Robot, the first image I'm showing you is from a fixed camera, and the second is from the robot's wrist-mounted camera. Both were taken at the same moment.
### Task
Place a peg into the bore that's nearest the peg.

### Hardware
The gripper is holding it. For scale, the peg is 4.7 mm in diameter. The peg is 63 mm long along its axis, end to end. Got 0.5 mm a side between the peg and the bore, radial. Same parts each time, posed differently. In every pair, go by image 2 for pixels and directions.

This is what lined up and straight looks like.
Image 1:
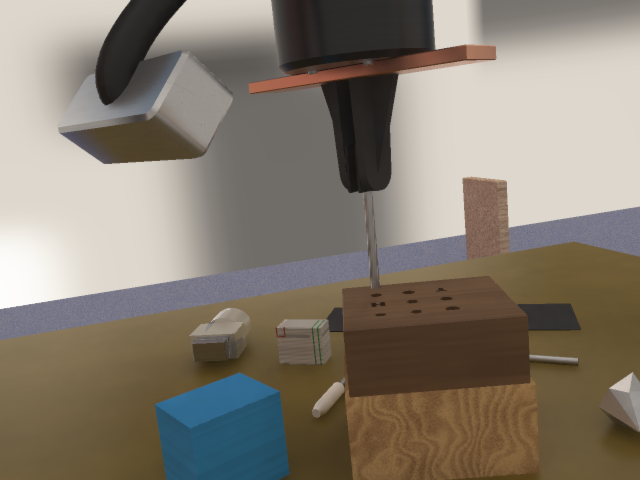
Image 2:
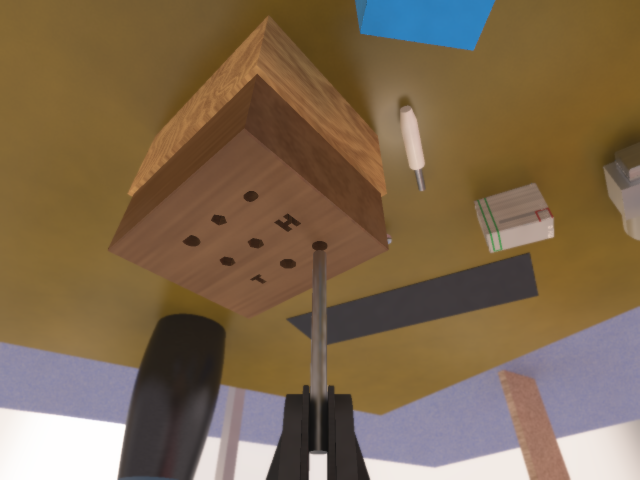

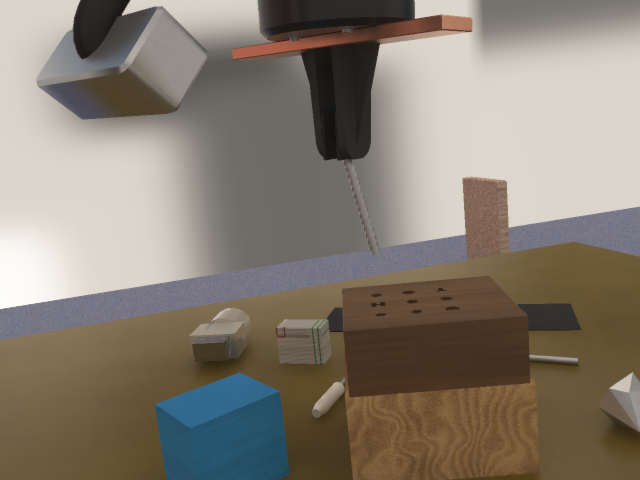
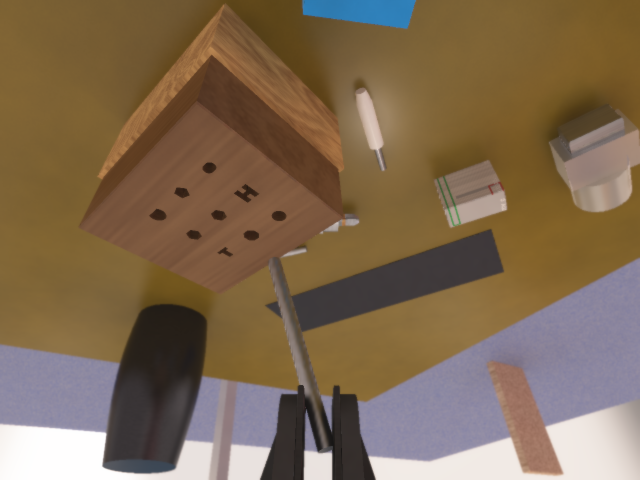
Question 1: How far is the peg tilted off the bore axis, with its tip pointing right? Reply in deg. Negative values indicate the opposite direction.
-14
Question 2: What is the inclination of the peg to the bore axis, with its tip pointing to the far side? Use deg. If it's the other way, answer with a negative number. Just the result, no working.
+3
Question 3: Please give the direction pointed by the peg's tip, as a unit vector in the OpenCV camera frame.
[-0.29, -0.71, 0.64]

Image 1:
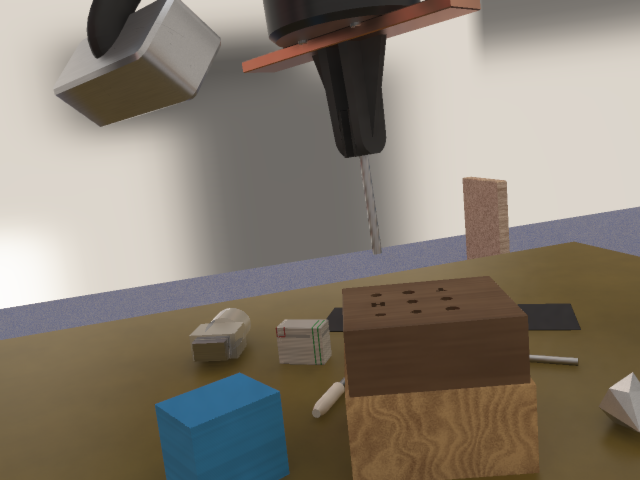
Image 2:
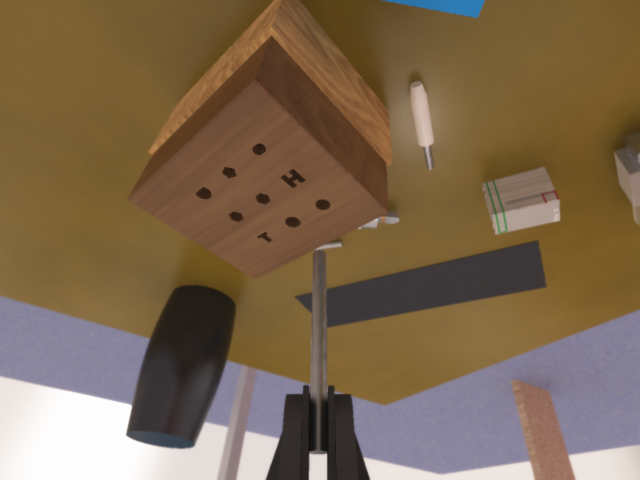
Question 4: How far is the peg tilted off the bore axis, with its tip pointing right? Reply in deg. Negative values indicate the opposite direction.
-4
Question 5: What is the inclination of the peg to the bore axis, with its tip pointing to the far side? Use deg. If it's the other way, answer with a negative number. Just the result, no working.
0
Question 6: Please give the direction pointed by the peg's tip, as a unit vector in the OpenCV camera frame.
[0.01, -0.76, 0.65]
